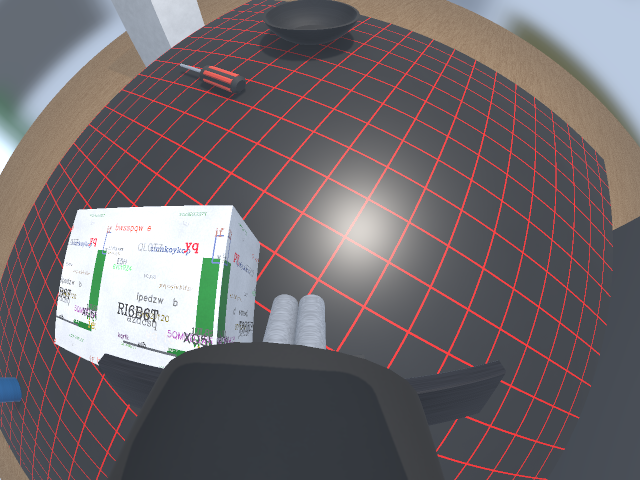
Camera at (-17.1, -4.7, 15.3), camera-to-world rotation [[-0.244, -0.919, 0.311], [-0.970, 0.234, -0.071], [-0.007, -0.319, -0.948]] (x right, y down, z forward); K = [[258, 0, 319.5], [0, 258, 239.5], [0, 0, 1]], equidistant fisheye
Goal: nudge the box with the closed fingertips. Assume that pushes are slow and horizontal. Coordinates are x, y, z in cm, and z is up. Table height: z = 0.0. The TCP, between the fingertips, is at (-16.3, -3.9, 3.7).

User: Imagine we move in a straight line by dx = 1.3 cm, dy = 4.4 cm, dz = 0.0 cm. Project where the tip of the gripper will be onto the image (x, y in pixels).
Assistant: (204, 303)

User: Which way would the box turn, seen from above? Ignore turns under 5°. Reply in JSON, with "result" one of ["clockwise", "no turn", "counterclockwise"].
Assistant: {"result": "no turn"}

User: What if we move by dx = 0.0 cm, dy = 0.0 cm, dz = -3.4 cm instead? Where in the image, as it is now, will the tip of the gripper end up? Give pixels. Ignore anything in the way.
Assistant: (304, 313)
